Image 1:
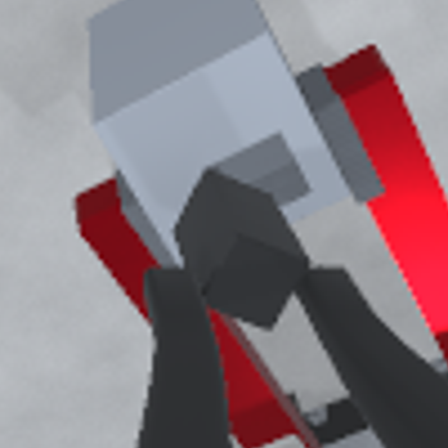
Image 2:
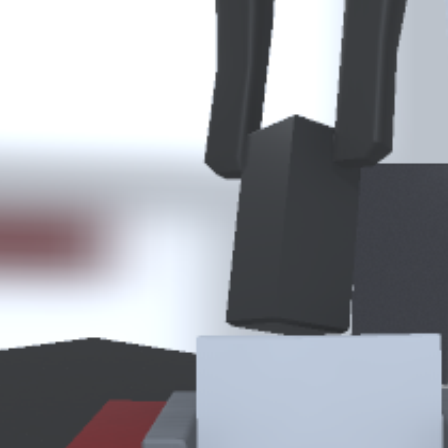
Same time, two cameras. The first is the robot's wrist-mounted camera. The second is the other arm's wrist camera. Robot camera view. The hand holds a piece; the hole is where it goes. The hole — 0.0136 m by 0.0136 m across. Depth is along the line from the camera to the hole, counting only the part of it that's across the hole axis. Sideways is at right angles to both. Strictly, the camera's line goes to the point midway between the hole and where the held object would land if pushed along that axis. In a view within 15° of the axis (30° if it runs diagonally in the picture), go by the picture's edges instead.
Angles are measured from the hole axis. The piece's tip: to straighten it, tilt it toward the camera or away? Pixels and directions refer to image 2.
Away, by 5°.
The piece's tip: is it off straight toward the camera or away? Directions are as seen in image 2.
Toward, by 5°.
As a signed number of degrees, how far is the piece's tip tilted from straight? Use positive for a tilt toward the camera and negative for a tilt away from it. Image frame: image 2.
+5°
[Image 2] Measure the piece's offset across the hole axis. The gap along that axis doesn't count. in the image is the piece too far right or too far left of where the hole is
too far left
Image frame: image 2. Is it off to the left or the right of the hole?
left
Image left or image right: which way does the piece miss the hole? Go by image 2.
Image left
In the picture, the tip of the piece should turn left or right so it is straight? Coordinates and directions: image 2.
right
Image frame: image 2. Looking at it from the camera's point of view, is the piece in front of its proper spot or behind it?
front
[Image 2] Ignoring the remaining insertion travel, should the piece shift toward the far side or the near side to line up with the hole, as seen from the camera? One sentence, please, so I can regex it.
It should shift toward the far side.
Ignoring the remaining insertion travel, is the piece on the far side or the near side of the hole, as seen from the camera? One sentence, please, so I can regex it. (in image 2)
It is on the near side.
